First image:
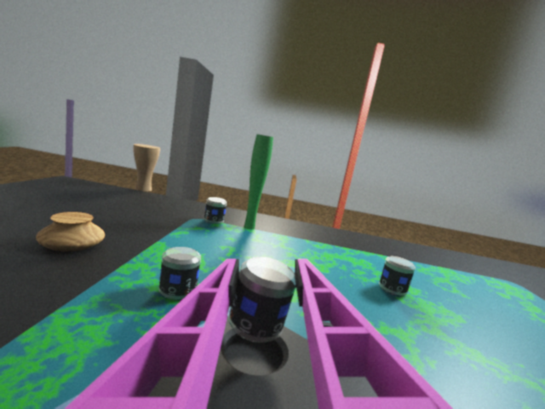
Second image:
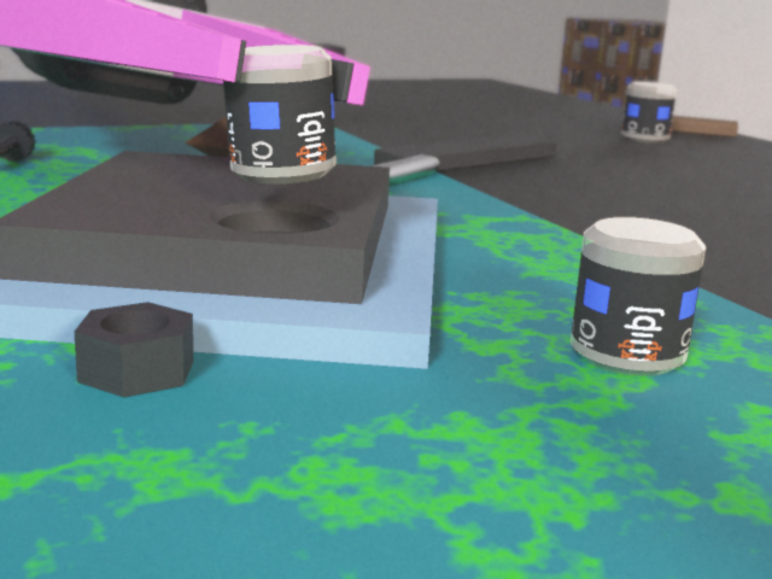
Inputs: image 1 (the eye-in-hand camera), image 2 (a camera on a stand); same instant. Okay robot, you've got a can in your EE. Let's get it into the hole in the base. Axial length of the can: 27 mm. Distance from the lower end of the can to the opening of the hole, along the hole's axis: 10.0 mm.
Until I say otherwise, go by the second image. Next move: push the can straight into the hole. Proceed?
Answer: Not yet. Swing the can's back end 4 deg to the right, pivoting on its leading end. Move the can 0.0020 m to the left. Then push it straight in.
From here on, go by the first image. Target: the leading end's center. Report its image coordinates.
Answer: (254, 325)
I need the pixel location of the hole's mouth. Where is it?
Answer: (254, 347)
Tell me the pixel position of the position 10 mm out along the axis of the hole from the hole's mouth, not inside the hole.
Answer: (258, 327)
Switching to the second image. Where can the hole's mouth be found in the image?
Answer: (274, 216)
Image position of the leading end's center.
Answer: (284, 173)
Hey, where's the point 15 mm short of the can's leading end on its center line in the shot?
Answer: (279, 107)
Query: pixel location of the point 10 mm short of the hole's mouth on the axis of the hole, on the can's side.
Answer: (275, 173)
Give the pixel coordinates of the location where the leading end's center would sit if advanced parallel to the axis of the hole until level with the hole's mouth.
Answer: (283, 216)
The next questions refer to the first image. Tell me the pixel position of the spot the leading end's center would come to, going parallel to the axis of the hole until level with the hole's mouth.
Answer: (250, 345)
